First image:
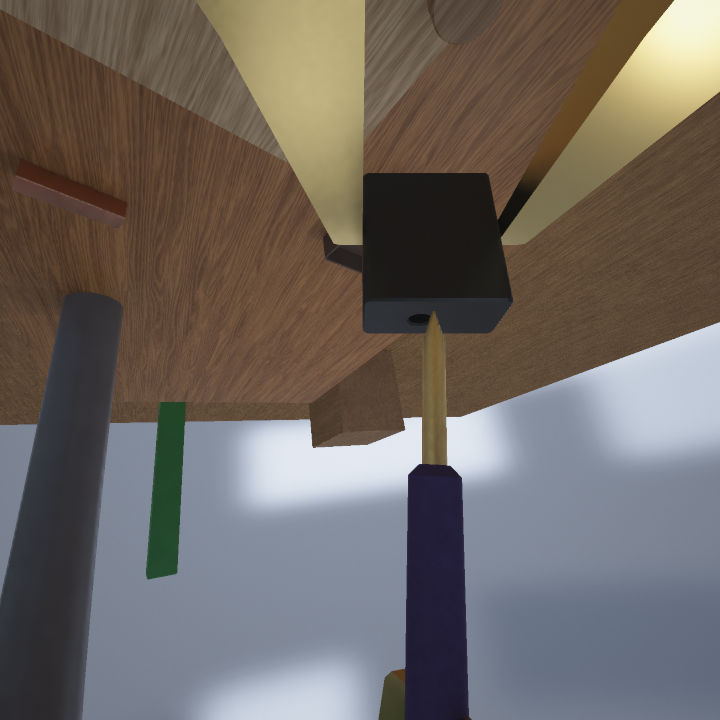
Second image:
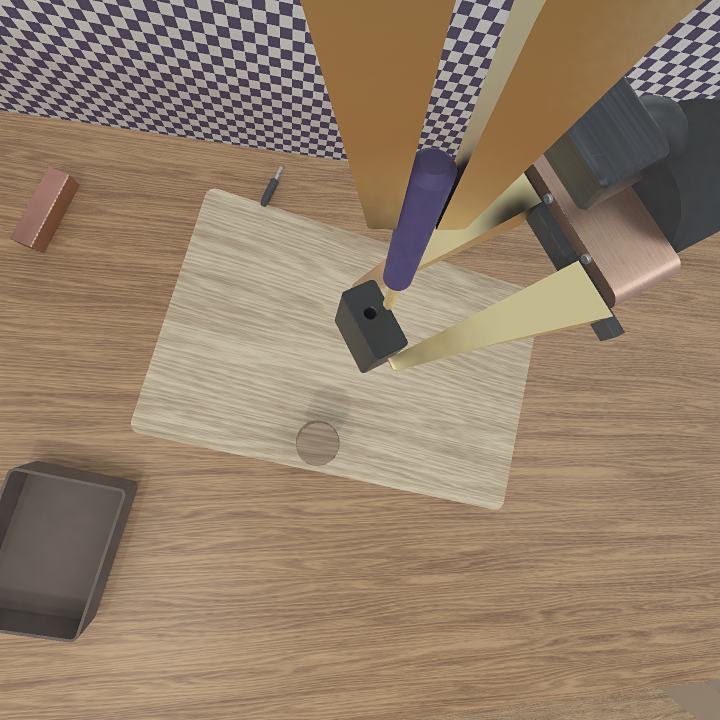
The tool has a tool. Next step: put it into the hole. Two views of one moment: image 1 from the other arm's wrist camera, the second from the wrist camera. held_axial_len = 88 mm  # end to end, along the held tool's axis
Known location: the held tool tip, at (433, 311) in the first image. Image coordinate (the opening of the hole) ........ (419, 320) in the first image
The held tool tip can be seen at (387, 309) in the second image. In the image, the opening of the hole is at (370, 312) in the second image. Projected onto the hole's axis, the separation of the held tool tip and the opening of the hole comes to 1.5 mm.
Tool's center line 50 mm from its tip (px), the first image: (435, 577)
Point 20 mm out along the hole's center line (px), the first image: (425, 403)
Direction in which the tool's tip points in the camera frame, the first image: [0.06, -0.95, 0.32]
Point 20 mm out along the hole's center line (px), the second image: (379, 296)
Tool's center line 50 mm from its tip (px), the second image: (405, 253)
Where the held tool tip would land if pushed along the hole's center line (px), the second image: (386, 310)
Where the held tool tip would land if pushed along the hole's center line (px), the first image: (433, 305)

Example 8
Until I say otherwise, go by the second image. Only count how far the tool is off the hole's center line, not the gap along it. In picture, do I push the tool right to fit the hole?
No

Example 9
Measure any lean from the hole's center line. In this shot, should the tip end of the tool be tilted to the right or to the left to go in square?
It should be tilted to the left.

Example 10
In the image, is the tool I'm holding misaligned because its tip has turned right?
Yes

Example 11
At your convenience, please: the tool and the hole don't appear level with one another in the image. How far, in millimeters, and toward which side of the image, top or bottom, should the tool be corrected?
Toward the bottom, 1 mm

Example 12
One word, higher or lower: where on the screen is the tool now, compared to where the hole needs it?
higher

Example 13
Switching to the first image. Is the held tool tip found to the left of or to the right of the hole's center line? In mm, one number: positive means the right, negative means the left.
3

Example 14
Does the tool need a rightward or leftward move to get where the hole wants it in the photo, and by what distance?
Leftward, 3 mm
